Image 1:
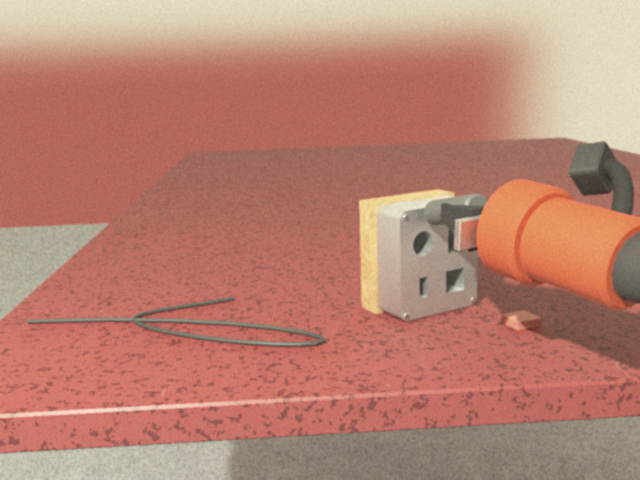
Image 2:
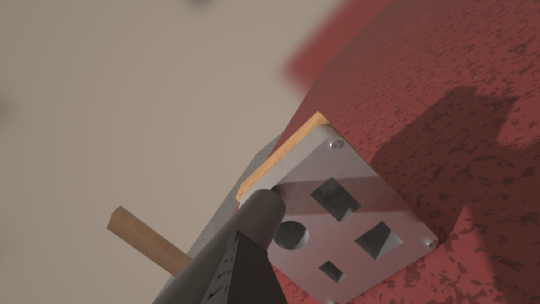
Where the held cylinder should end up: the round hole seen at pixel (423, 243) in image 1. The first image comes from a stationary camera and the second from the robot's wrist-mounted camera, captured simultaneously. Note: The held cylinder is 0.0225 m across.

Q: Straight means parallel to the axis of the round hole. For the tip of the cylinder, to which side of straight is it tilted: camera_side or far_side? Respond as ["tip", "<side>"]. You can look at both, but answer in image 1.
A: ["tip", "far_side"]
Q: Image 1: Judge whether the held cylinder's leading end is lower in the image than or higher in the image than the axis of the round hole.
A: higher
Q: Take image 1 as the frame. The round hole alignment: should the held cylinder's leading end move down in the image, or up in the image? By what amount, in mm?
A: down, 29.1 mm
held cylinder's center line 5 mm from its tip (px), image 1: (436, 212)
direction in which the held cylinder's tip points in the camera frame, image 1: [-0.31, 0.02, 0.95]
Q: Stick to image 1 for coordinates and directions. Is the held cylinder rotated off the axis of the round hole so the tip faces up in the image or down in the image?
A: down
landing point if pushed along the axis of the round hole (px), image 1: (430, 211)
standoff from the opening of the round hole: 5.0 mm
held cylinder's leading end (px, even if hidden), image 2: (268, 204)
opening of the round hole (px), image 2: (290, 235)
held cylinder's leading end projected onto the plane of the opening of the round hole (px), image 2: (268, 200)
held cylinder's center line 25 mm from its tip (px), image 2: (249, 231)
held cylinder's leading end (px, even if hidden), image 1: (434, 212)
